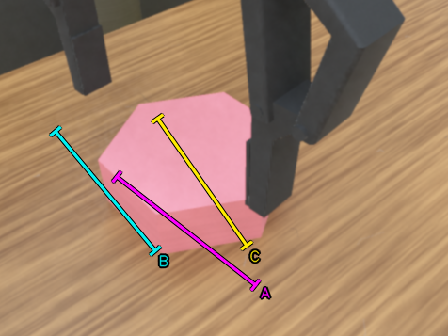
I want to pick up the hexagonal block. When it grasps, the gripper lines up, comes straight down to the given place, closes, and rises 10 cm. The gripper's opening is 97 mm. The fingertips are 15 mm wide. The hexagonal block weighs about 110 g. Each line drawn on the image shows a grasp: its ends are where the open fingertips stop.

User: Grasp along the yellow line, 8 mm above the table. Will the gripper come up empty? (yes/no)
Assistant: no
